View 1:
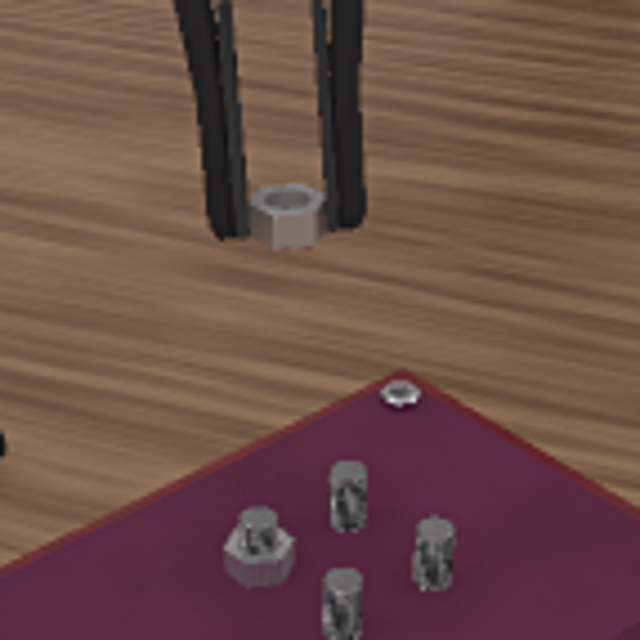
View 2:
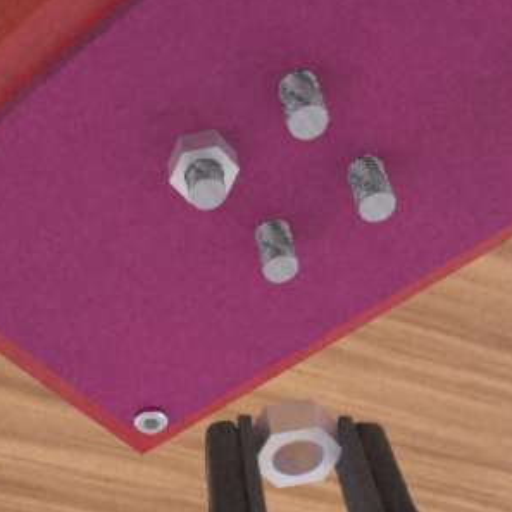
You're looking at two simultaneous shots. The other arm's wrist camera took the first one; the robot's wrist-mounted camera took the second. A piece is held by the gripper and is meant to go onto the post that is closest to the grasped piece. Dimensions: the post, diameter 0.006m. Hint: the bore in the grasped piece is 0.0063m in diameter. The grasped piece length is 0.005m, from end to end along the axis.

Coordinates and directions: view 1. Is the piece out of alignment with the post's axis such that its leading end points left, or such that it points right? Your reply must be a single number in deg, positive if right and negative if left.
-0.3

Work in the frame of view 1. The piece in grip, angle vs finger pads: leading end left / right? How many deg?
Can't tell exactly from this view: probably between 27.0 deg left and 1.0 deg right. A closer look or another angle would help.

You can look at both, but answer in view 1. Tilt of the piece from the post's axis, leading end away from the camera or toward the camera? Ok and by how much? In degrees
toward, 3.1 deg
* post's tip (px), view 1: x=258, y=517
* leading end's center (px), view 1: x=288, y=234
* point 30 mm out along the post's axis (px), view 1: x=252, y=350
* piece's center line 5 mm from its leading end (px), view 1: x=287, y=200
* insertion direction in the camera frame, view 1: [0.04, 0.74, 0.68]
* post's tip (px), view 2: x=207, y=194
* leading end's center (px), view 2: x=291, y=427
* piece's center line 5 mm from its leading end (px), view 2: x=297, y=457
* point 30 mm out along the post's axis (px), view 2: x=229, y=328
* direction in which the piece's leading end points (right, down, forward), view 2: [-0.08, -0.72, 0.69]
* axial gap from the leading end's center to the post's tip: 48.1 mm
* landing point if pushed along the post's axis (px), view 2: x=242, y=193
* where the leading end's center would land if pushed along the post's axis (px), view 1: x=293, y=516
